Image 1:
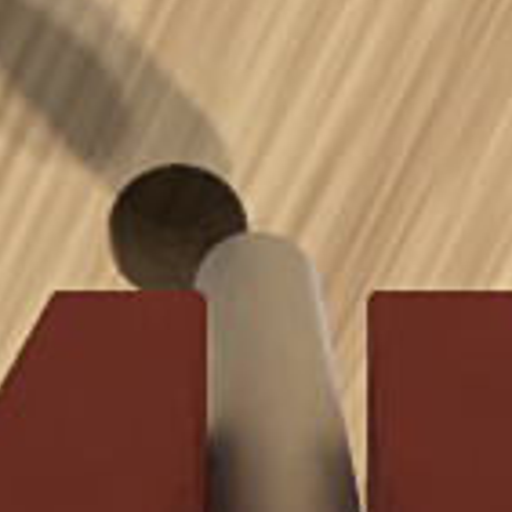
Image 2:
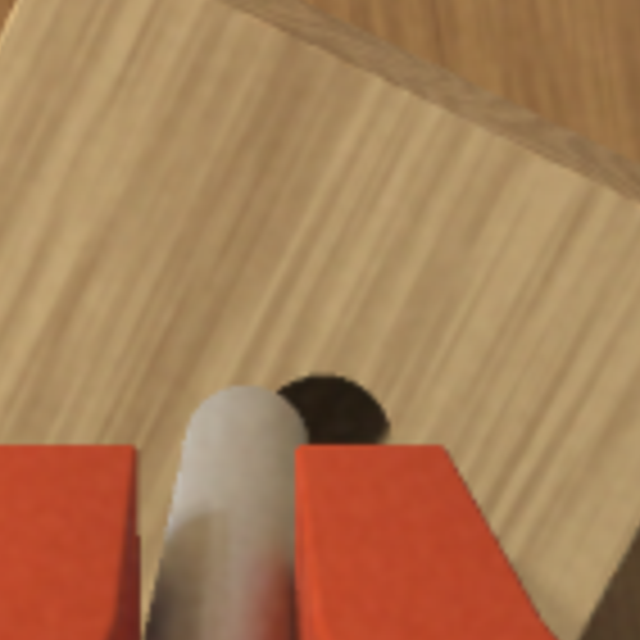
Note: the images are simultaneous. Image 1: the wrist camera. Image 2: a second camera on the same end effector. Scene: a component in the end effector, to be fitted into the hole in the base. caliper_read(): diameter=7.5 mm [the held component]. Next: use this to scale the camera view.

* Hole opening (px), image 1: (177, 232)
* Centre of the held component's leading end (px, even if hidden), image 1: (256, 286)
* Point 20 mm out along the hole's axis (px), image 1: (180, 329)
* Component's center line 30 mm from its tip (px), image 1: (276, 464)
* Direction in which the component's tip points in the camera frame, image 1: [-0.04, -0.28, 0.96]
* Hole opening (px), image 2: (322, 441)
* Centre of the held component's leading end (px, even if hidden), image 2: (246, 440)
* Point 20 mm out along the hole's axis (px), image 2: (320, 537)
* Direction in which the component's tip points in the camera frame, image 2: [0.04, -0.25, 0.97]
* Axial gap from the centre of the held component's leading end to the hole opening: 6.1 mm
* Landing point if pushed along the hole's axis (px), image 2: (250, 414)
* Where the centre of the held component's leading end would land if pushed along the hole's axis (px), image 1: (253, 259)
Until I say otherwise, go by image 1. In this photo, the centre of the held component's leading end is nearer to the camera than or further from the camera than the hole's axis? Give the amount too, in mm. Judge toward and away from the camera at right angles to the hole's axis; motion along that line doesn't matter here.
Further, 2.0 mm
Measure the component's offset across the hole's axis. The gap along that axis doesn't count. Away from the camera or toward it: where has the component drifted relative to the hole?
Away from it
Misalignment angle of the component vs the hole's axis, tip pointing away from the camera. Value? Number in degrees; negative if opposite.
-1
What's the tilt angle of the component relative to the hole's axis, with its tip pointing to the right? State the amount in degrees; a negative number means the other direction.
0
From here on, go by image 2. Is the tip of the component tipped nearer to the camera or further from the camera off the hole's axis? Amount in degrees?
Further, 1°
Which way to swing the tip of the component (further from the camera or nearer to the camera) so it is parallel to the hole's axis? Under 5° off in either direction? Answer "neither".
neither
